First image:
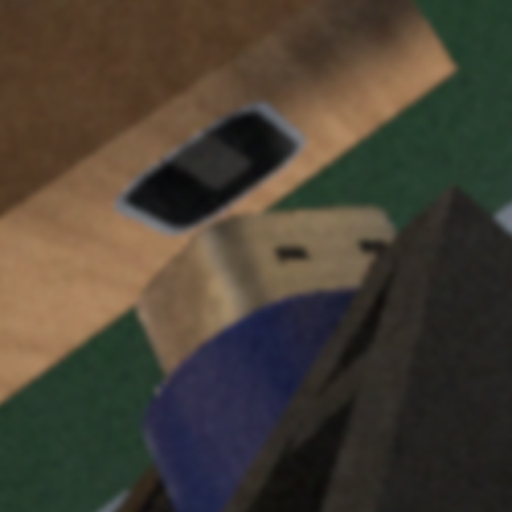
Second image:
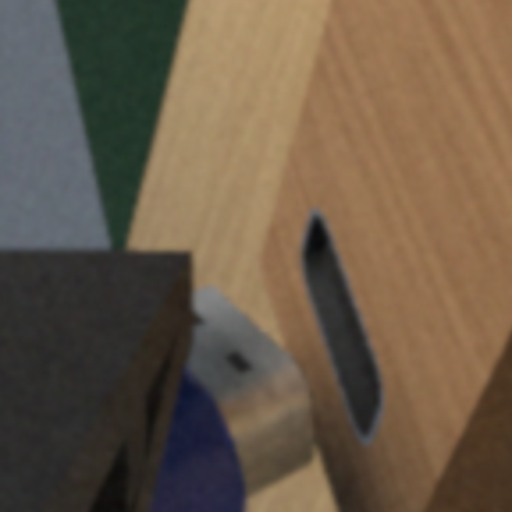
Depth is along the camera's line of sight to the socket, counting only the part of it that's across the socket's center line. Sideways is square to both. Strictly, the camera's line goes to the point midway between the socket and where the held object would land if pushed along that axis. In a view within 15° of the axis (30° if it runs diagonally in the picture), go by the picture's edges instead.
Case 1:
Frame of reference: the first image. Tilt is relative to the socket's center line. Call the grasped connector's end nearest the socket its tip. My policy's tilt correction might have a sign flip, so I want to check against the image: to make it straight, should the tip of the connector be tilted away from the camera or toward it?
The tip should be tilted toward the camera.
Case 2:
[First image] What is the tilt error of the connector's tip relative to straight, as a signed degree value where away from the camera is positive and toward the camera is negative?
+11°
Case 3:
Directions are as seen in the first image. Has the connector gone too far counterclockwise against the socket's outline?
Yes
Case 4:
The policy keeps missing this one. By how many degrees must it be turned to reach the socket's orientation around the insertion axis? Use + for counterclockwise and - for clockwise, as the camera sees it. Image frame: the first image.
-30°
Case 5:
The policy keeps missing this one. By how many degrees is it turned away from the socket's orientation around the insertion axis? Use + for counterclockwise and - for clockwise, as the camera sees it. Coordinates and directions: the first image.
30°
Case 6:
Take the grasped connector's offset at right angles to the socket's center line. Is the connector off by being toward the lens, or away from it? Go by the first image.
Toward the lens, 1.5 mm.
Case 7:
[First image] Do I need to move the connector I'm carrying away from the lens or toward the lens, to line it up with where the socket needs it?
I need to move it away from the lens.
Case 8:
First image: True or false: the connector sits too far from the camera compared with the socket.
False
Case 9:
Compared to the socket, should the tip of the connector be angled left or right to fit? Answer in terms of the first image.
Left.
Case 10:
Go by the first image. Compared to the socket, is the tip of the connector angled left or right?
Right.
